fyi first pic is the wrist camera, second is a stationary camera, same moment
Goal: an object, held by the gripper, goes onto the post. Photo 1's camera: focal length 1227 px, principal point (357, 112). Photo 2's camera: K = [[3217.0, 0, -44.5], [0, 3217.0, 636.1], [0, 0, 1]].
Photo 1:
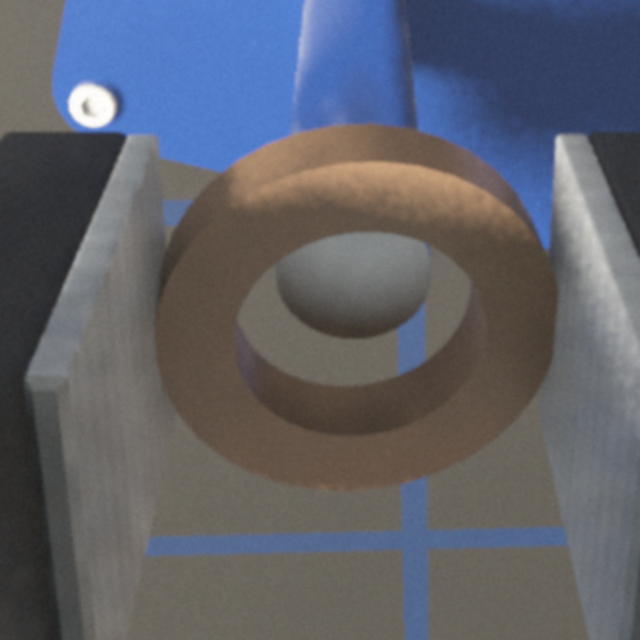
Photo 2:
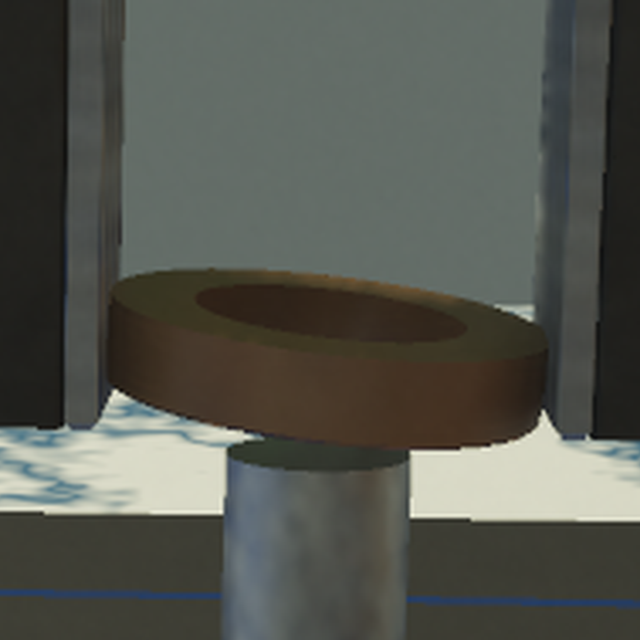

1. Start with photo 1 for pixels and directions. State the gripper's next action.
Swing the object's back end 6 degrees left, pivoting on its leading end. Then push it straight on.
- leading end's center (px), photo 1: (353, 291)
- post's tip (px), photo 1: (353, 274)
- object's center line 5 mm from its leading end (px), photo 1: (359, 333)
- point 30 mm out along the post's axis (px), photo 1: (352, 579)
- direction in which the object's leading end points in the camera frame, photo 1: [-0.10, -0.46, 0.88]
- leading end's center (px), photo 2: (319, 397)
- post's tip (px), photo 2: (318, 453)
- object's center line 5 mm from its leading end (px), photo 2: (329, 321)
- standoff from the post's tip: 3.5 mm
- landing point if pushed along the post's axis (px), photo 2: (317, 450)
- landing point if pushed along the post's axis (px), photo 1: (353, 265)
